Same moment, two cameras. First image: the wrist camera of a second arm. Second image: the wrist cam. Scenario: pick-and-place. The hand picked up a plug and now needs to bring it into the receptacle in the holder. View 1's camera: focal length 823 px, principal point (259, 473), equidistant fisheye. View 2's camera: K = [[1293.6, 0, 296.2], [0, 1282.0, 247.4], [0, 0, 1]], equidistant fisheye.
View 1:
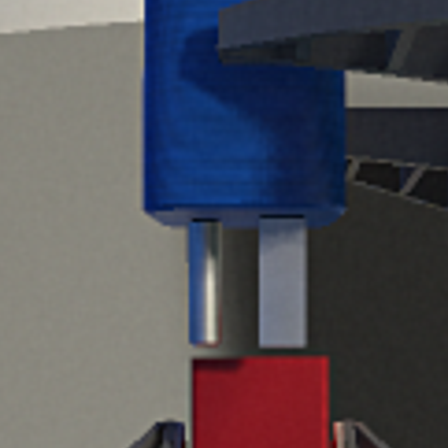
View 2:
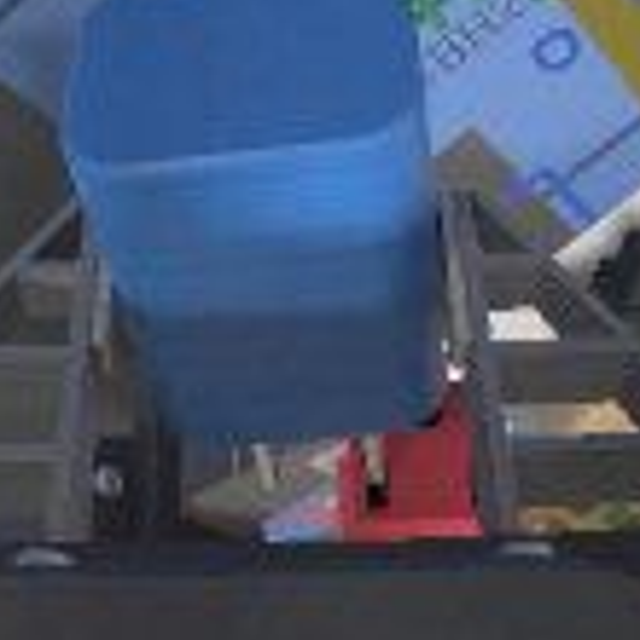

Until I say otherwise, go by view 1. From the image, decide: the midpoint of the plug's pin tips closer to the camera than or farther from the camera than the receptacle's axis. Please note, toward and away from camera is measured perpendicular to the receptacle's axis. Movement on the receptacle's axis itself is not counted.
Closer

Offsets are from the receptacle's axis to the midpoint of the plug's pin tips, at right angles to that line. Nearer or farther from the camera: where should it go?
farther

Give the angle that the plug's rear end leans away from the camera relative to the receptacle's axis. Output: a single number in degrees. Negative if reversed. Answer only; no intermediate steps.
-8

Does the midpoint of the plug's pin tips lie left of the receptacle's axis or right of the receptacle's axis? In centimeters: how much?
Left, 0.21 cm

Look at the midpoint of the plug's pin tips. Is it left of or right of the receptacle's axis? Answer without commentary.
Left

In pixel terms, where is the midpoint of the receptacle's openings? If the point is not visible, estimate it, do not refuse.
(259, 360)

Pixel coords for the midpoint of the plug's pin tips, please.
(245, 345)

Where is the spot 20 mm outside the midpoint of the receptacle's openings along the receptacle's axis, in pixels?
(259, 237)

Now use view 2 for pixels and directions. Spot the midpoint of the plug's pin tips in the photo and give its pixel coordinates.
(322, 430)

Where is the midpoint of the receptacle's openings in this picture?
(426, 447)

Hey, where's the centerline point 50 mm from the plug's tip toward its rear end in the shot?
(259, 145)

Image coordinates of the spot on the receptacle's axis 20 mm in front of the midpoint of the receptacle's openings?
(440, 352)

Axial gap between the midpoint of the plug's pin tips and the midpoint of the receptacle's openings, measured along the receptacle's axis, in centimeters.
0.15 cm

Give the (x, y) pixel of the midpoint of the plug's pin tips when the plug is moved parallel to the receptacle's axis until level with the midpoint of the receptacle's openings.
(322, 436)

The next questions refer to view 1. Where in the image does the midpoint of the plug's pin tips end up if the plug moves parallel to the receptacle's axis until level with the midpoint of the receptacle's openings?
(245, 355)
